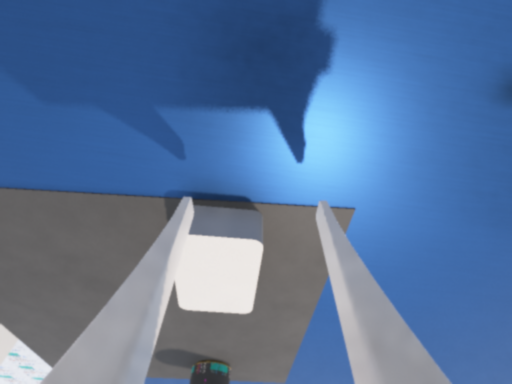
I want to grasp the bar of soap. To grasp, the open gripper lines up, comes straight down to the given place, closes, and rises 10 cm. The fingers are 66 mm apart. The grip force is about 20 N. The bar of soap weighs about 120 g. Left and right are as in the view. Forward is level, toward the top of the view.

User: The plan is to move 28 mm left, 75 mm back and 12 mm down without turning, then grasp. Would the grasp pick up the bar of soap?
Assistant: Yes

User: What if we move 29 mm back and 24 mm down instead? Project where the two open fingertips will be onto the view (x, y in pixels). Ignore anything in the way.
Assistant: (206, 214) and (304, 217)

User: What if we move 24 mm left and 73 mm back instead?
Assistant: (174, 282) and (268, 285)

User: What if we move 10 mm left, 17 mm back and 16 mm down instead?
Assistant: (186, 208) and (293, 211)
